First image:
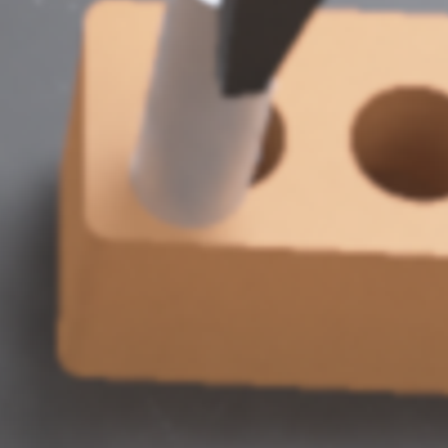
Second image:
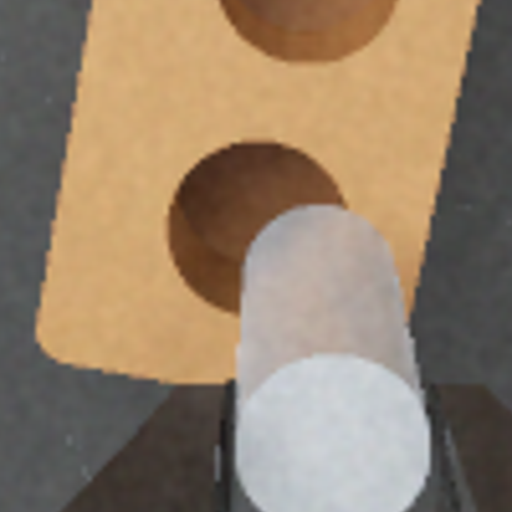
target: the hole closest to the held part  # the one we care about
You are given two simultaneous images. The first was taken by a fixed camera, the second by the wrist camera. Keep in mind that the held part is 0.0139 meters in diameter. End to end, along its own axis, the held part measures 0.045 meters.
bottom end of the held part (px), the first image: [189, 177]
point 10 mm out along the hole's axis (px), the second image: [257, 258]
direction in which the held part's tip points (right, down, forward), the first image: [-0.05, 0.43, 0.90]
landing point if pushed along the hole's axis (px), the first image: [189, 178]
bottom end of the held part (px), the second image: [319, 279]
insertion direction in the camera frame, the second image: [0.00, -0.26, 0.97]
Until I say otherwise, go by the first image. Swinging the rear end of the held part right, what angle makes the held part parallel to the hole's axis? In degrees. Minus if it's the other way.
0
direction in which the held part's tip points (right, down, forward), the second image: [0.00, -0.26, 0.97]
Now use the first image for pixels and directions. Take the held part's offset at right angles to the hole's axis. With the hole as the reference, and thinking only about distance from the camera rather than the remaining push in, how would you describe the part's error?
Closer to the camera than the target
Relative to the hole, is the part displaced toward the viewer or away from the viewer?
Toward the viewer
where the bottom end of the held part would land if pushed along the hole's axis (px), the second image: [319, 279]
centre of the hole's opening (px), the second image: [258, 230]
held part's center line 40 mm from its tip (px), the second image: [331, 426]
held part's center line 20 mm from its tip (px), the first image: [211, 83]
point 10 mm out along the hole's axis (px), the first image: [229, 86]
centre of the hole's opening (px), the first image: [218, 133]
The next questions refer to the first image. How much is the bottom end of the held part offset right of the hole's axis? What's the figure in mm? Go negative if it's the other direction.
-2.0
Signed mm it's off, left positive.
2.0 mm
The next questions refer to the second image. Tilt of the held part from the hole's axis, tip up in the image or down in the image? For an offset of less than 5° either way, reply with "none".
none
